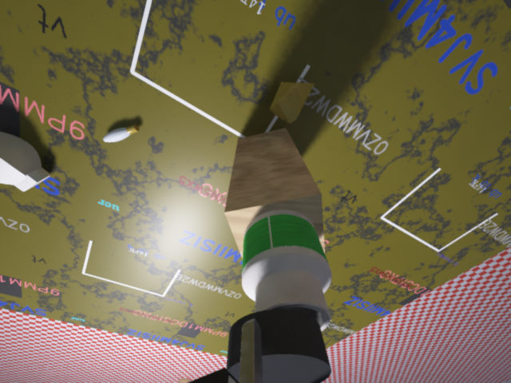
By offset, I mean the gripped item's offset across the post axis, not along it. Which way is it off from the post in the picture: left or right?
Left
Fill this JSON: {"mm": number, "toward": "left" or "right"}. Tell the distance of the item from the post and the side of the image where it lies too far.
{"mm": 8, "toward": "left"}
